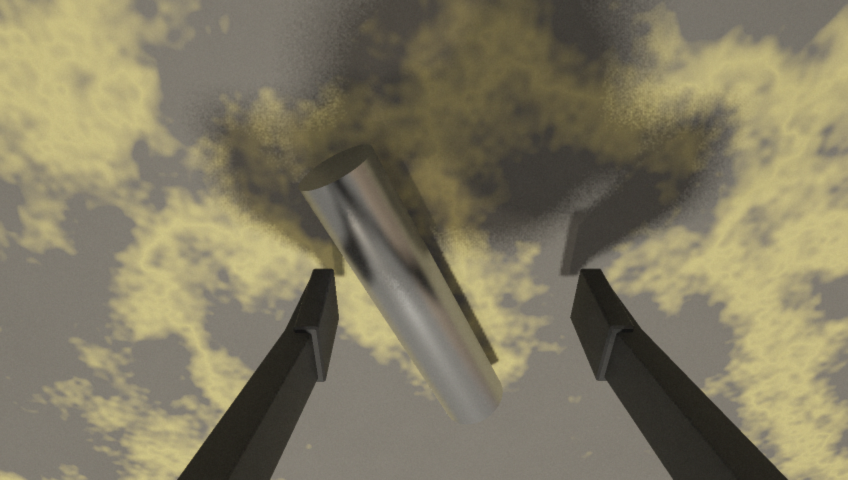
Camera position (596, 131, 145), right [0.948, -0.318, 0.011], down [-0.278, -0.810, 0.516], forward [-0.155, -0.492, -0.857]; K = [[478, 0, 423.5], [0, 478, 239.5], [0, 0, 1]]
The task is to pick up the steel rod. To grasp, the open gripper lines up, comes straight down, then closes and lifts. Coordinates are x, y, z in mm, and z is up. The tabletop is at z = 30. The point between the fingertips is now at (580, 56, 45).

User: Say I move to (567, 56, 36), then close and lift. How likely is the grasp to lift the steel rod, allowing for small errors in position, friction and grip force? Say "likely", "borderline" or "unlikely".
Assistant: likely

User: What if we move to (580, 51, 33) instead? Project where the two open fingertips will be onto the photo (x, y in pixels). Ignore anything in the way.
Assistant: (349, 279) and (564, 278)

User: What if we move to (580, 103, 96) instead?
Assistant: (113, 257) and (629, 256)

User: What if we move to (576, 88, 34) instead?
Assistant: (274, 174) and (523, 174)
